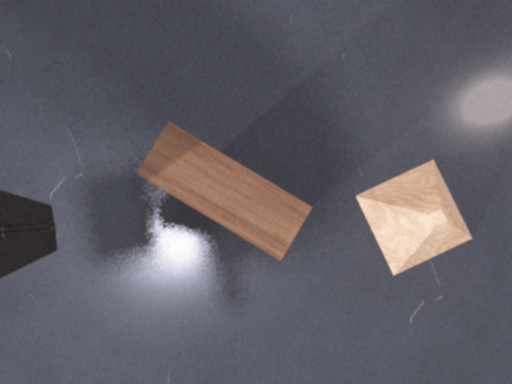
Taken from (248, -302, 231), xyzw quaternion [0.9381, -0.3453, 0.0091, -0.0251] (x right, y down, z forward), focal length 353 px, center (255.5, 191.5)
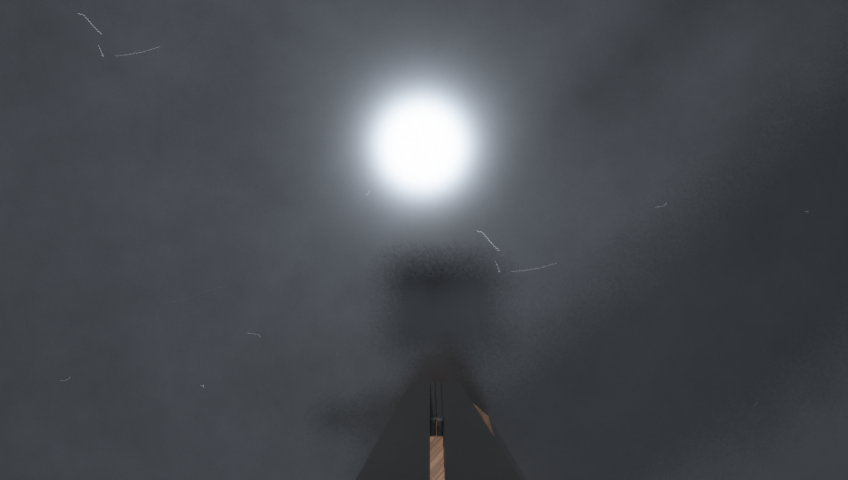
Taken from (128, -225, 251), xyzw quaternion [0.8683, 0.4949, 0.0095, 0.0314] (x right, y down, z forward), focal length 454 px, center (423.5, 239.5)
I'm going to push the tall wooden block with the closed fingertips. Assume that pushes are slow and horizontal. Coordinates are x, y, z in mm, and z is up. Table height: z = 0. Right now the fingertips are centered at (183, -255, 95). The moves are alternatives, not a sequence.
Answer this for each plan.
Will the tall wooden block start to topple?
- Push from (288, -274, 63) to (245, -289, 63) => Yes
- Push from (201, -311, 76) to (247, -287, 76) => Yes
